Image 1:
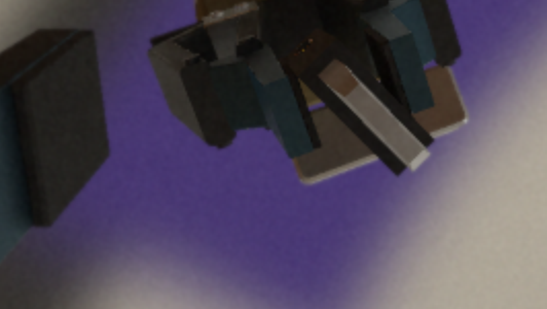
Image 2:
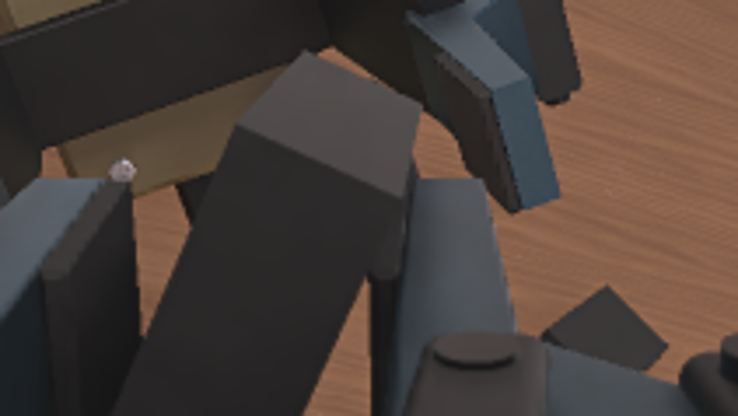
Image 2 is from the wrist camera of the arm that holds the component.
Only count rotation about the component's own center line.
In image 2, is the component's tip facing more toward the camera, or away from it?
Away
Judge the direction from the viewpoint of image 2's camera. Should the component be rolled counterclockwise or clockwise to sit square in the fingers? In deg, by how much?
25° counterclockwise
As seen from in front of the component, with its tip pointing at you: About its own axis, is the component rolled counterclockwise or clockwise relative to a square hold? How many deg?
25° counterclockwise
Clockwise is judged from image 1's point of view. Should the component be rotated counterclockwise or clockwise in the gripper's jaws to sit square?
Clockwise
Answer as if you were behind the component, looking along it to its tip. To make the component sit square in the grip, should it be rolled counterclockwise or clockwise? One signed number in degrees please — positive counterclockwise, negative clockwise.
25
